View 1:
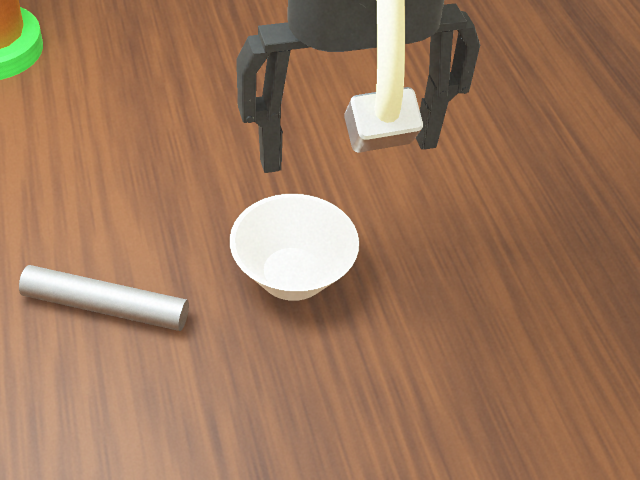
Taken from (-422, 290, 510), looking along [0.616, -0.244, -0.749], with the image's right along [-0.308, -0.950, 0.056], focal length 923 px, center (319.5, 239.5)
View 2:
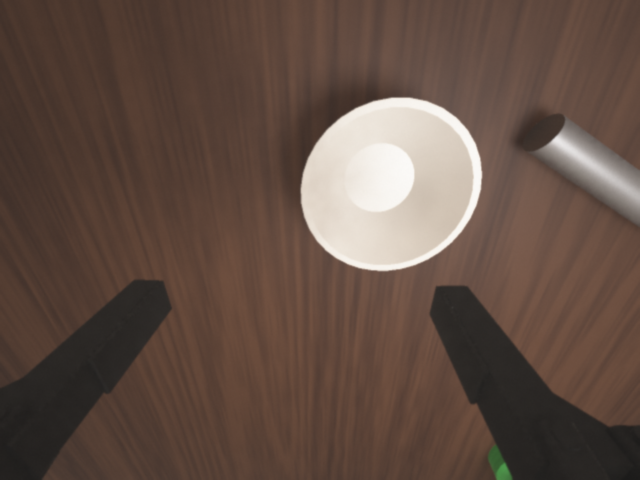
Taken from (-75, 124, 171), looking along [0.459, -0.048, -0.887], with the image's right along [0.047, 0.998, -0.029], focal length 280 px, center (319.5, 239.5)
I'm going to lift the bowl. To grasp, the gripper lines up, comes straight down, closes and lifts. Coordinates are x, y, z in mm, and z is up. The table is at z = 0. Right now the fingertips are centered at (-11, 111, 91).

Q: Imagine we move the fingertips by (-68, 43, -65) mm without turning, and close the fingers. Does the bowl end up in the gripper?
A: No.
